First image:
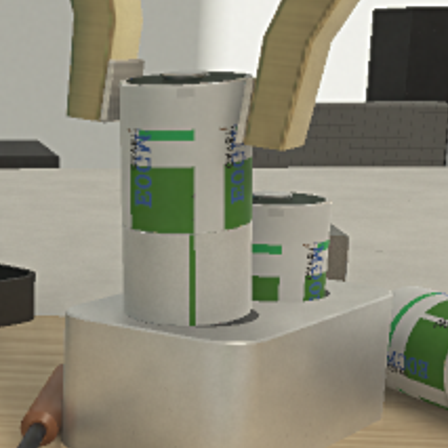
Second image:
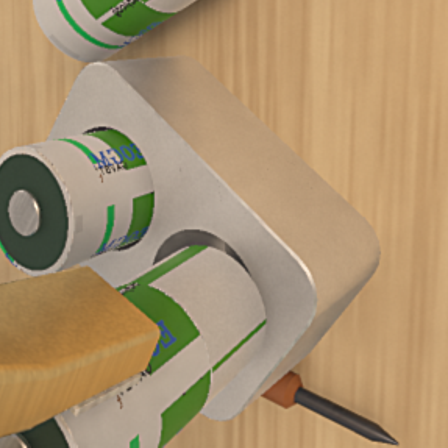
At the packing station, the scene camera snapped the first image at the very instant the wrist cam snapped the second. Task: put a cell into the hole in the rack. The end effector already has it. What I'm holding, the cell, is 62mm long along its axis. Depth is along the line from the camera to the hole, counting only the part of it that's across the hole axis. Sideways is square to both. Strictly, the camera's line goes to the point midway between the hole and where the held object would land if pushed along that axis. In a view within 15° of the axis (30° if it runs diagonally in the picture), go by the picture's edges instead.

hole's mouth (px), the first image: (190, 311)
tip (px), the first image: (186, 309)
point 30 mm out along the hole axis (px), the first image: (196, 200)
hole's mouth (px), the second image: (201, 296)
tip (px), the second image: (210, 307)
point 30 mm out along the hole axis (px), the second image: (117, 344)
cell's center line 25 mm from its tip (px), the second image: (147, 355)
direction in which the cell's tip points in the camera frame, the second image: [0.48, -0.14, 0.87]
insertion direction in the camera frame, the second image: [0.53, -0.08, 0.84]
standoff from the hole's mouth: 1.4 mm
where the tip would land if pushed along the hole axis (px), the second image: (214, 305)
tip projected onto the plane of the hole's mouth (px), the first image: (186, 314)

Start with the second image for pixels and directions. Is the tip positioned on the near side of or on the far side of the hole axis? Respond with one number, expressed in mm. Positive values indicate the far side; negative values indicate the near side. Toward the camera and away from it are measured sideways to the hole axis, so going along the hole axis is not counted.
-2.4

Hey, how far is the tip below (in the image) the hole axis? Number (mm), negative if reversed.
3.4

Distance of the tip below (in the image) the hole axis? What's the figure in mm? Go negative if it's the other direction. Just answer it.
3.4

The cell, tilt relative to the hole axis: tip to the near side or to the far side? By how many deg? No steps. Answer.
far side, 0.8°

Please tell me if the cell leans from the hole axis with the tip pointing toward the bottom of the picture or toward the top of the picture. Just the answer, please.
up

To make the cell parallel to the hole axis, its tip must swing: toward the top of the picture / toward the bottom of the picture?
down

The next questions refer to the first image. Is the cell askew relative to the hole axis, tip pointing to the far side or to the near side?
far side

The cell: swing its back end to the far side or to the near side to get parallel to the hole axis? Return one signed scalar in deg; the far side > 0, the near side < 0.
3.6

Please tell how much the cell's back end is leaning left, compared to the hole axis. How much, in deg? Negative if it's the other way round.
3.0

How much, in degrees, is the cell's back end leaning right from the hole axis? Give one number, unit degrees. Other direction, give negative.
-3.0
